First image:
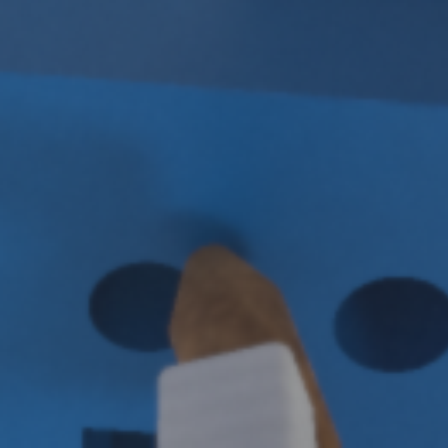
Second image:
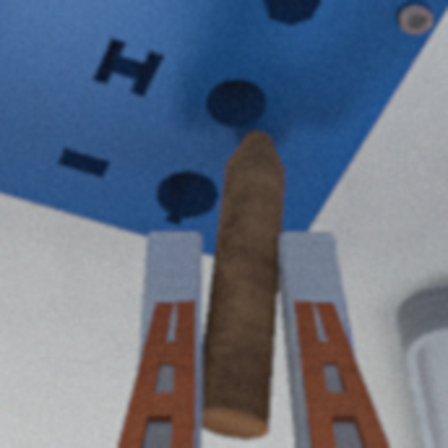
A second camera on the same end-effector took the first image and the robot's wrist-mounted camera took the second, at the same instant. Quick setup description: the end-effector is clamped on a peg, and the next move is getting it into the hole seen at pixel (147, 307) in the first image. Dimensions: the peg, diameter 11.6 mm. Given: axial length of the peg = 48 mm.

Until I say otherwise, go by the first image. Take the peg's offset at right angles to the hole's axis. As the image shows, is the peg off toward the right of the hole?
Yes
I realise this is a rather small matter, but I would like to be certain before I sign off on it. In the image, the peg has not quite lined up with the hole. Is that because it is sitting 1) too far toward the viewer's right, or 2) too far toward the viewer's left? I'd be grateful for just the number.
1
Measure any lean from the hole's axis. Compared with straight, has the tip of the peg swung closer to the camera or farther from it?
closer
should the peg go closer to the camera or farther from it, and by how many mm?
farther from the camera, 7 mm
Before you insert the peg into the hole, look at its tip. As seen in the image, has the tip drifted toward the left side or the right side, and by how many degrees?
The left side, 15 degrees
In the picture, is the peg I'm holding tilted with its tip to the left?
Yes
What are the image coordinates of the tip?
[207, 263]
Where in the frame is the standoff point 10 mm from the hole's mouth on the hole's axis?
[144, 387]
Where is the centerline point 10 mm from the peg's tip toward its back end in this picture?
[236, 344]
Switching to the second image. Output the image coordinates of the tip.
[258, 138]
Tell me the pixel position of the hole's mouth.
[236, 103]
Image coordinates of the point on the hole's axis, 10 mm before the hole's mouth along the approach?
[238, 141]
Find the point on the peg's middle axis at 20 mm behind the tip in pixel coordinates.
[249, 237]
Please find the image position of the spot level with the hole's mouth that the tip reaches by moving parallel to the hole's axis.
[258, 135]
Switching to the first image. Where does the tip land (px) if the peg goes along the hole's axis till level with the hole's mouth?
[207, 257]
